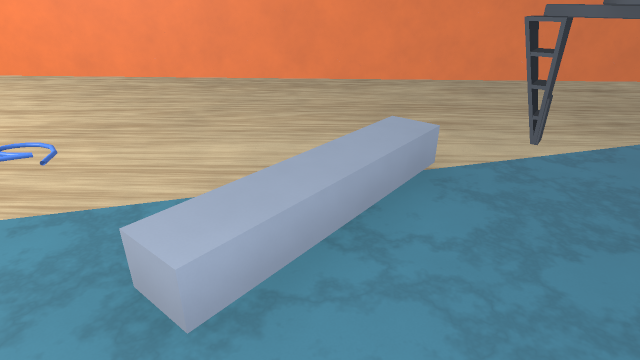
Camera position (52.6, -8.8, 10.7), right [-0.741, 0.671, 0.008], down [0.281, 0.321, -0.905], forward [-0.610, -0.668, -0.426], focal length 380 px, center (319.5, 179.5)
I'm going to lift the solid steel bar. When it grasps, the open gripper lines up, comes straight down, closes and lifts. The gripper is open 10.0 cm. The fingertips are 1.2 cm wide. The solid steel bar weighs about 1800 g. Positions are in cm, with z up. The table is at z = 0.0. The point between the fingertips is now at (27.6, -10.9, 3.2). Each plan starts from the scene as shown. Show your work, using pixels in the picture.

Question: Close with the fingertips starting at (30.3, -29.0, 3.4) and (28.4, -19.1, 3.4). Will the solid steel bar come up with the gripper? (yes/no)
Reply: Open fingertips: (357, 102) and (487, 125)
Their height above the table: 3.4 cm
Way in: clear.
Between the pads: nothing. They close 0.6 cm short of it.
Answer: no

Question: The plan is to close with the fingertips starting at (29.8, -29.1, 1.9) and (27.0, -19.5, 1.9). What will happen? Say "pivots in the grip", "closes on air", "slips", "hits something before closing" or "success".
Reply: Open fingertips: (358, 120) and (487, 142)
Their height above the table: 1.9 cm
Way in: clear.
The fingers overlap it by 0.9 cm from their tips.
They meet a corner or a slope.
That's too steep for friction to hold.
Answer: slips
